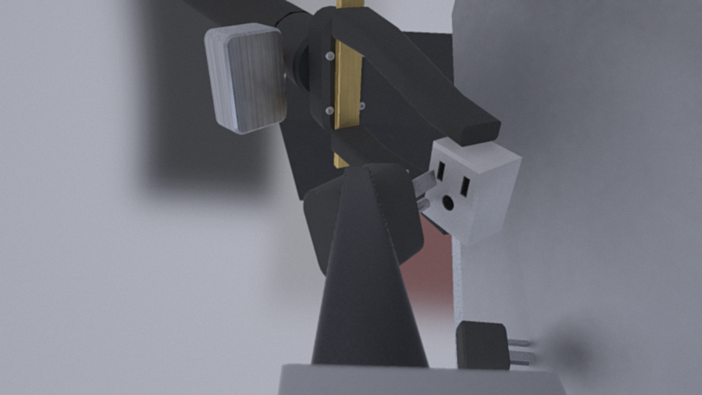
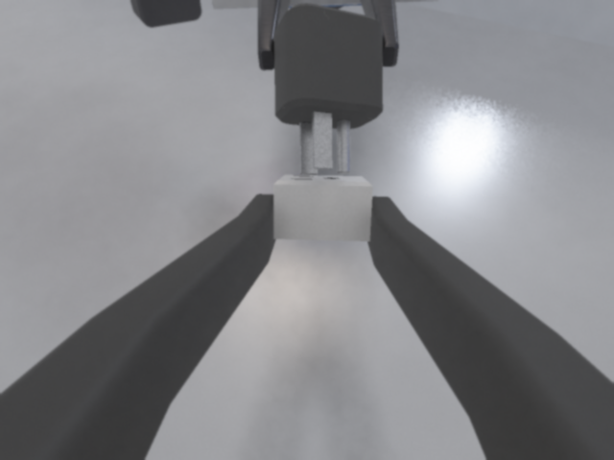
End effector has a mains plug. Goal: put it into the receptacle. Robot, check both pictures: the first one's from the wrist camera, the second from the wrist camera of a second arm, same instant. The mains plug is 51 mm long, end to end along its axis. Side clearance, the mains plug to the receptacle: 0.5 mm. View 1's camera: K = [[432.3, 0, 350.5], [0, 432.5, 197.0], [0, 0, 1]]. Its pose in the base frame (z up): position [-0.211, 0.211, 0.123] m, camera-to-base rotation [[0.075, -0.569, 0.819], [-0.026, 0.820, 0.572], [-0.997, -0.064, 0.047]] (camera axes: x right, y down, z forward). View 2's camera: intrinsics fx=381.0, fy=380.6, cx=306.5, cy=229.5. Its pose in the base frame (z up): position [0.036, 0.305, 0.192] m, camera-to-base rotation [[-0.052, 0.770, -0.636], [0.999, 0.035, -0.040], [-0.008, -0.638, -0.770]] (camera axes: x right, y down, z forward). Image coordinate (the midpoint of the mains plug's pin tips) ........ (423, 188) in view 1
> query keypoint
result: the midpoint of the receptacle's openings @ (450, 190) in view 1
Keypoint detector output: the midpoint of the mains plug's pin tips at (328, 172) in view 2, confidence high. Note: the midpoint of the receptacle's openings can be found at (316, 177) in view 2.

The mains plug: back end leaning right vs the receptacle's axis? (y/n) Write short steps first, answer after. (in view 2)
Tip at (328, 172)
50 mm back along its center line: (327, 30)
If it were straight, that would be at (333, 15)
The difference has a component of 5.2 px left
At about 2.98 px/mm, that's 5.2 / 2.98 = 1.7 mm
Its back end leans asin(1.7 / 50) = 2° that way, so its tip points right
Answer: No
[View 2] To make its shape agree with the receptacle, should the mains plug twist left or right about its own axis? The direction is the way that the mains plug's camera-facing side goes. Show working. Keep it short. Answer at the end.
Across its tip, its midline runs from (307, 171) to (349, 173)
Matched to the receptacle, that would run from (305, 173) to (352, 172)
So it's rolled about 23° right
Answer: Left
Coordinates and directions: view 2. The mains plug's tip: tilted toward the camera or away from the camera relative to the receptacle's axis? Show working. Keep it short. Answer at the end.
If it were straight, the mains plug would be seen about 86° from end-on
It's seen about 99° from end-on
Its back end leans 99 - 86 = 13° away from the camera, so its tip points toward the camera
Answer: Toward
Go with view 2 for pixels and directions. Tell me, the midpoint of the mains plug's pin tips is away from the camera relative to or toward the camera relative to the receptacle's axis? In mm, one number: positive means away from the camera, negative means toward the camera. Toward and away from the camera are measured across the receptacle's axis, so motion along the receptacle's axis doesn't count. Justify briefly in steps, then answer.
View 2: tip at (328, 172), receptacle at (316, 177)
View 1: tip at (423, 188), receptacle at (450, 190)
Let g be the gap along the axis, d the offset away from view 2's camera, and s the offset to the right in view 2
s ≈ 4.7 mm
In view 2 it looks 1.9 mm out along the axis: 1.0 g + 0.09 d = 1.9
In view 1 it looks -4.4 mm across the axis (down is positive): 0.69 d + 0.72 s = -4.4
Solving: g = 2.9 mm, d = -11.3 mm
Answer: -11.3
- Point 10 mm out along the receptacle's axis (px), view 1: (430, 197)
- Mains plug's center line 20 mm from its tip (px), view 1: (392, 207)
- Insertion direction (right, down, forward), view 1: [0.83, -0.29, 0.47]
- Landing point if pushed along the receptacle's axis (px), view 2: (328, 180)
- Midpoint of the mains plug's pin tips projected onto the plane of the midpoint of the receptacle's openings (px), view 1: (429, 186)
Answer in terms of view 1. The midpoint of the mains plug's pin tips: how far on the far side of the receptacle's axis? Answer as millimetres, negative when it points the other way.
+11.4
